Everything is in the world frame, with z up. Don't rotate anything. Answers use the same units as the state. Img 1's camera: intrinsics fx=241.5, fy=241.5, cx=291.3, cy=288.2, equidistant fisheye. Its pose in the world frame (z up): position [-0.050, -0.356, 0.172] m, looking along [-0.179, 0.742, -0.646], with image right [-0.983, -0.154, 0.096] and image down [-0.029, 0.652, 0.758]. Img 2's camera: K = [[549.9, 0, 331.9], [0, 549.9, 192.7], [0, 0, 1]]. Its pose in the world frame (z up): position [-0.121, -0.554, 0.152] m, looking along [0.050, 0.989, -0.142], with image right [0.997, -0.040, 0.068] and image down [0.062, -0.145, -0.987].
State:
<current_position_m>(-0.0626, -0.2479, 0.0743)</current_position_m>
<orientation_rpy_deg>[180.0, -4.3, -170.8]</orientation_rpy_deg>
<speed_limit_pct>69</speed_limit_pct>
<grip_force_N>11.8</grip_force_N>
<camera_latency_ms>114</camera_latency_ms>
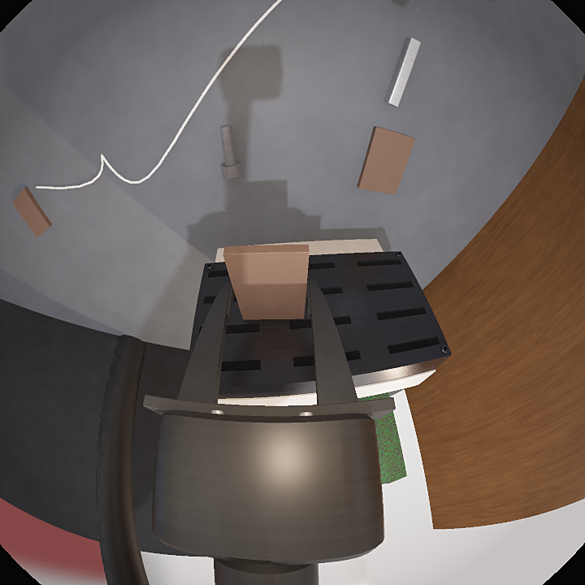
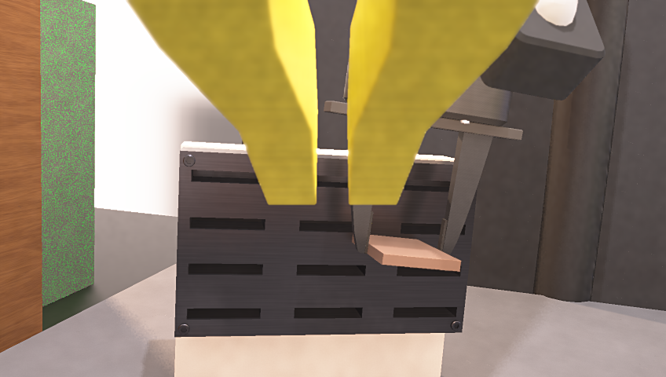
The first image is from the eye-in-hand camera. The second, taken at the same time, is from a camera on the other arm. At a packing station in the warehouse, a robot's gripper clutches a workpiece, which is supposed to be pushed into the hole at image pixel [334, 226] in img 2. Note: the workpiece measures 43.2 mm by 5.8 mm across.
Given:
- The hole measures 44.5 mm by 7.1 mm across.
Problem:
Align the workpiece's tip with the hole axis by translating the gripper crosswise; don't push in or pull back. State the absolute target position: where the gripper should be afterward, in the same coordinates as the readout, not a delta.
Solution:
(-0.0952, -0.2532, 0.0823)
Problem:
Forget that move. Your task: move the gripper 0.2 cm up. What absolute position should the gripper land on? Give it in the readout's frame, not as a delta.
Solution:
(-0.0626, -0.2479, 0.0763)
